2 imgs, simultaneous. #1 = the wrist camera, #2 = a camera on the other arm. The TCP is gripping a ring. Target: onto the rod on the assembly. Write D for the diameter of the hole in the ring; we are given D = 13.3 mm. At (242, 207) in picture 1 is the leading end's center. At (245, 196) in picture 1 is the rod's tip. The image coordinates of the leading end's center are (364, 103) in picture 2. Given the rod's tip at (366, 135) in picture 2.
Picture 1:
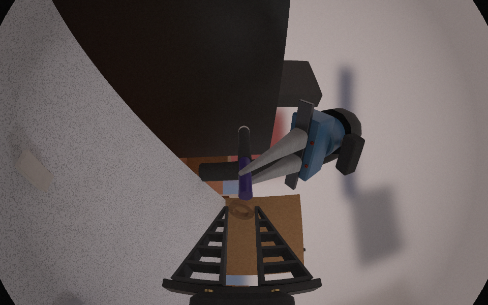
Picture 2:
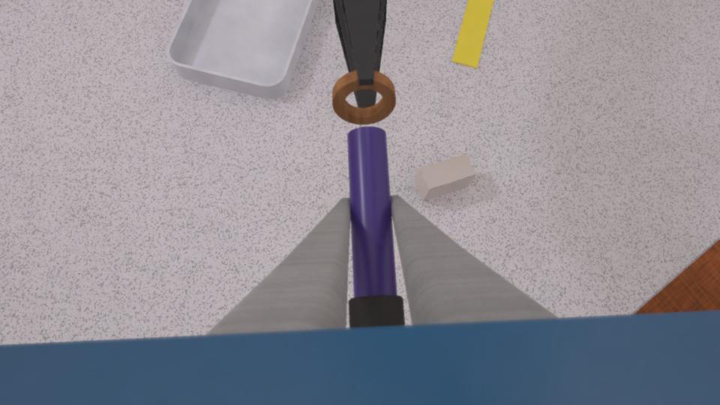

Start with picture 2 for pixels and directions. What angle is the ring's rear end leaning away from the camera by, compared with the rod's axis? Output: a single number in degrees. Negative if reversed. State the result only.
15.2
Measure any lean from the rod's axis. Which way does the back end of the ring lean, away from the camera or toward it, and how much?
Away from the camera, 15.2 degrees.
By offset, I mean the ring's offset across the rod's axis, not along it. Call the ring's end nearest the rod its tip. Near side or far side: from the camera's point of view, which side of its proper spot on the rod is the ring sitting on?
Far side
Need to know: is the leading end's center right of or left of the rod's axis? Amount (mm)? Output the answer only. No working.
Left, 0.2 mm
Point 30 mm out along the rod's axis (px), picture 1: (246, 225)
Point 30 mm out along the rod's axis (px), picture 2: (362, 54)
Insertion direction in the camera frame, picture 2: [0.05, 0.96, -0.29]
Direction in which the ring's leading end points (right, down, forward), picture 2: [0.04, 0.85, -0.53]
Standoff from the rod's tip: 12.9 mm
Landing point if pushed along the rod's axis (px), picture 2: (366, 139)
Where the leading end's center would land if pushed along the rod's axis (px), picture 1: (242, 196)
